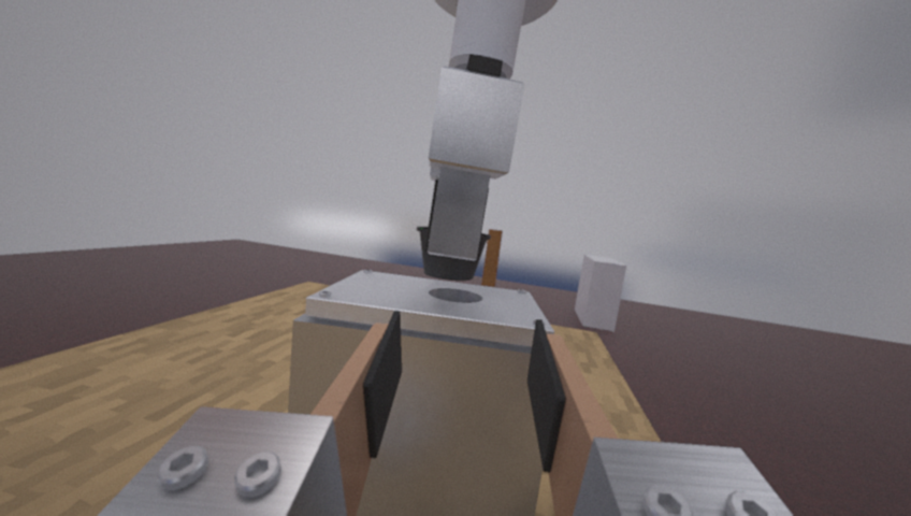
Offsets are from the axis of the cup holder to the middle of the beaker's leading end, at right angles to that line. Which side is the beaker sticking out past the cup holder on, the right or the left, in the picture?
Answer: left
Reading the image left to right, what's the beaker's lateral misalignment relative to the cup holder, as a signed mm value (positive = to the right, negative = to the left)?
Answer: -4.9 mm
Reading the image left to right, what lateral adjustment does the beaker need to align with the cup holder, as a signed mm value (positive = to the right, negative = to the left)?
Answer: +4.9 mm
